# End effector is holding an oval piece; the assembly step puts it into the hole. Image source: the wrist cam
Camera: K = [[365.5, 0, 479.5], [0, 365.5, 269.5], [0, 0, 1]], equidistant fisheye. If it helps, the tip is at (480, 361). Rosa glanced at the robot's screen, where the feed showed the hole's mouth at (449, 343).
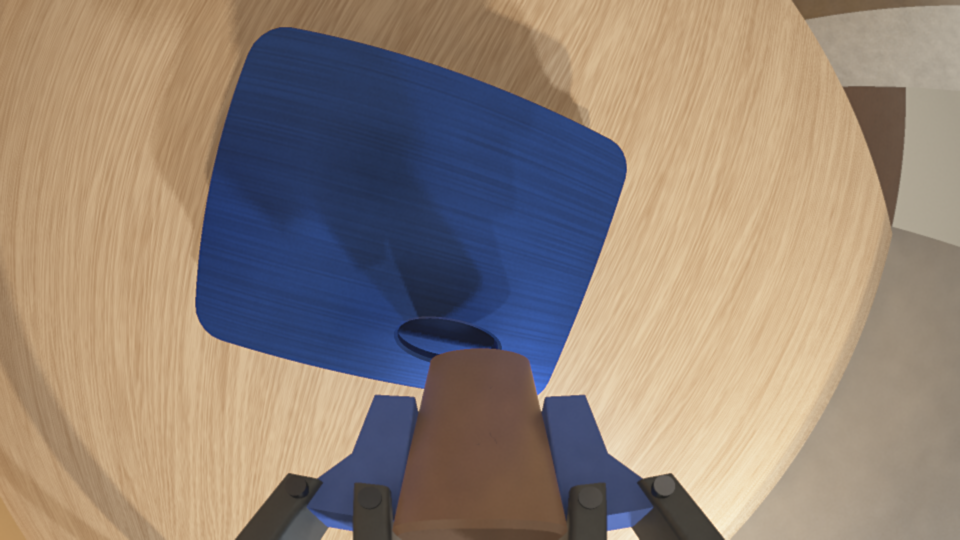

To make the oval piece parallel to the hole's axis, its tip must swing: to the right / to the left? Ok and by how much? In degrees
13° left

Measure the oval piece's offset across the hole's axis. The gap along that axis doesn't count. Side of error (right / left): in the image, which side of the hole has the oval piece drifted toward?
Right

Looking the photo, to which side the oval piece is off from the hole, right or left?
Right

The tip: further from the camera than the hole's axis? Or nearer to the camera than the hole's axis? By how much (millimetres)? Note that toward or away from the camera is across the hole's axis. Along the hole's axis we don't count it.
4.6 mm further

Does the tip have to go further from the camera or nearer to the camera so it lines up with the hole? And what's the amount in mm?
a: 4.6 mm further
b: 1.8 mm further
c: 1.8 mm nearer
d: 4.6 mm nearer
d

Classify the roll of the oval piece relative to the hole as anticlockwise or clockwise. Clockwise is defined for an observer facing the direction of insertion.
Anticlockwise
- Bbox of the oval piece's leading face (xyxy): [435, 350, 524, 373]
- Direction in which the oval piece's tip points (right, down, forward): [0.00, -0.28, 0.96]
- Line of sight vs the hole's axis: 28°
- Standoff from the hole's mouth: 9.6 mm
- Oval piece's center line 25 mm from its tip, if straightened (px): (505, 411)
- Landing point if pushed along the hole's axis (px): (472, 347)
